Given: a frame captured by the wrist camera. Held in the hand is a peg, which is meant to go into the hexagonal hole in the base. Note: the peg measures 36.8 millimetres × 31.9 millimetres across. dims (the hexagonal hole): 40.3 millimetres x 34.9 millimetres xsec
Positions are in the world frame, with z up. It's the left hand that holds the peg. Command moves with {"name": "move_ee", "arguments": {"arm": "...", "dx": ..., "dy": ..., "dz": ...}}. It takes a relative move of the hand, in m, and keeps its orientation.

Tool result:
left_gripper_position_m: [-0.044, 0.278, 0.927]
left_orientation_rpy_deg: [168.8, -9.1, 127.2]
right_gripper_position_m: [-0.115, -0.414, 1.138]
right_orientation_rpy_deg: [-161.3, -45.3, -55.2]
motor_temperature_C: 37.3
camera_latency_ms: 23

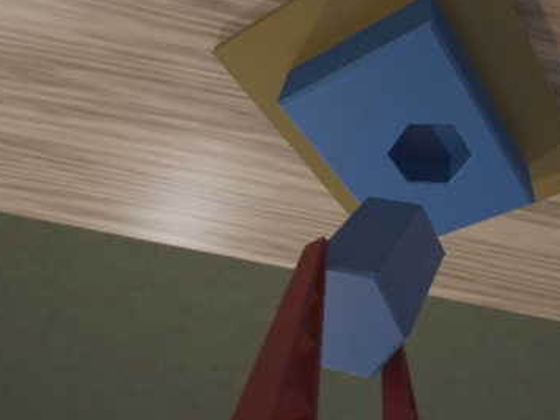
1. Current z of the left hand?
0.927

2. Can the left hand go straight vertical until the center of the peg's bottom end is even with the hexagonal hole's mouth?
{"name": "move_ee", "arguments": {"arm": "left", "dx": 0.000, "dy": 0.000, "dz": -0.080}}

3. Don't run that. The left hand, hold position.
{"name": "move_ee", "arguments": {"arm": "left", "dx": 0.000, "dy": 0.000, "dz": 0.000}}
